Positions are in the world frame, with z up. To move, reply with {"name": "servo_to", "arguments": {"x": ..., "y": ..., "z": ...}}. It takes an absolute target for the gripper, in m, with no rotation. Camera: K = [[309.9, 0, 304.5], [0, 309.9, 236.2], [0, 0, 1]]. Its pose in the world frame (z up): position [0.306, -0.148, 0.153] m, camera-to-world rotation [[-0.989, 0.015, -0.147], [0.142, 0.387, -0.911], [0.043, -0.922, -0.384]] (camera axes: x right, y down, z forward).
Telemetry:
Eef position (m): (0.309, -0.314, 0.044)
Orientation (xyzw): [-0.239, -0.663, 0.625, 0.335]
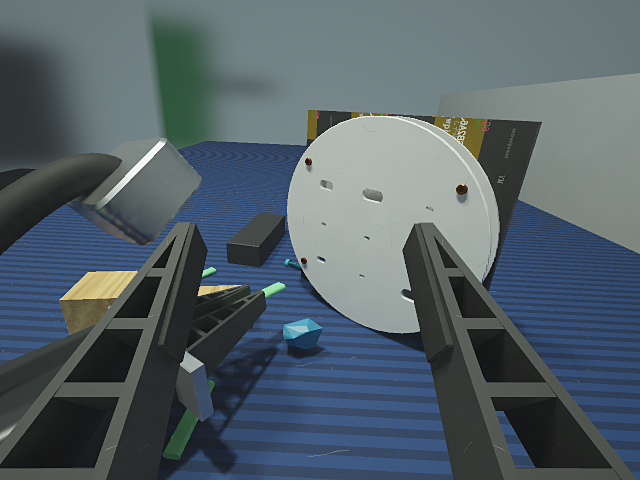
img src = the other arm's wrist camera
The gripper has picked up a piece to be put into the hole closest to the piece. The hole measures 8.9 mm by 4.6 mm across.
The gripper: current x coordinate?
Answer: 0.309 m
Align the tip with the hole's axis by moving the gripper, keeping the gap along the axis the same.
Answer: {"name": "servo_to", "arguments": {"x": 0.312, "y": -0.318, "z": 0.044}}
